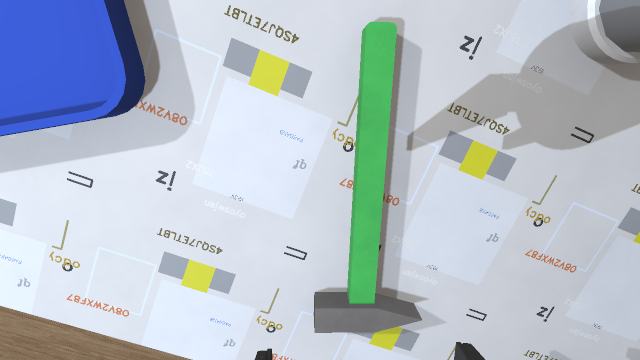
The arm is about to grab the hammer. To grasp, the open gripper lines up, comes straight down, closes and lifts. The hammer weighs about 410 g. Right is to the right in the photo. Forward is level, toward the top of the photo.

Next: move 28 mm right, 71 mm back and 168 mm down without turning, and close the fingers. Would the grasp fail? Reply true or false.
false

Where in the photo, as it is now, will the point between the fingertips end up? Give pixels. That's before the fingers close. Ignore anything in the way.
(359, 277)
